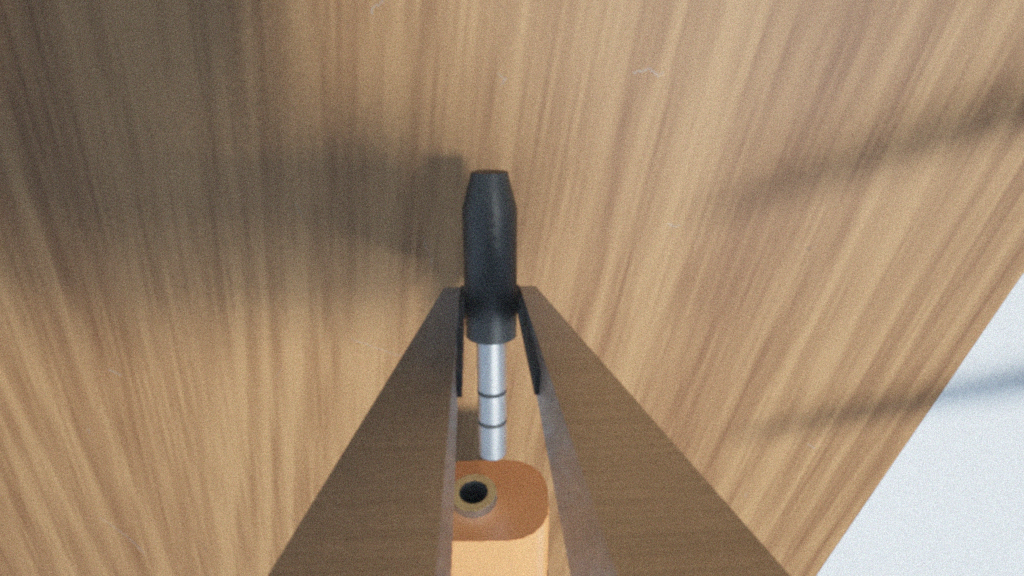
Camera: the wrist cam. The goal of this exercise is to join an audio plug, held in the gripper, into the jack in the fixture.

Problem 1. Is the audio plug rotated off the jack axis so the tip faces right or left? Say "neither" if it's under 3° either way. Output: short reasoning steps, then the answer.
Tip at [492, 455]
50 mm back along its center line: [490, 241]
If it were straight, that would be at [483, 257]
The difference has a component of 8.8 px right
At about 5.28 px/mm, that's 8.8 / 5.28 = 1.7 mm
Its rear end leans asin(1.7 / 50) = 2° that way, so its tip points left
Answer: neither

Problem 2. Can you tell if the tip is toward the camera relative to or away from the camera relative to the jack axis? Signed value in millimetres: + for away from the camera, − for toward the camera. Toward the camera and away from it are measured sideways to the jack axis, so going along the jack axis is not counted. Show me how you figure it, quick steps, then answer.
Tip at [492, 455], jack at [473, 492]
Gap along the axis ≈ 7.9 mm
Pushed straight in, it lands at [493, 479]
Its miss has a component of 11.0 px away from the camera
Scale that way ≈ 3.44 px/mm
Offset = 11.0 / 3.44 = 3.2 mm
Answer: 3.2

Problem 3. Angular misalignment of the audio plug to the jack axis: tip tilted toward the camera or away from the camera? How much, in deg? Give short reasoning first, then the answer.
If it were straight, the audio plug would be seen about 44° from end-on
It's seen about 54° from end-on
Its rear end leans 54 - 44 = 10° away from the camera, so its tip points toward the camera
Answer: 10° toward
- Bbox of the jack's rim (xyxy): [459, 480, 488, 504]
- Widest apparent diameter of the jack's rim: 29 px
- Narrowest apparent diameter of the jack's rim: 23 px
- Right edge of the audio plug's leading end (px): [502, 454]
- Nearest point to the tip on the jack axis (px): [471, 467]
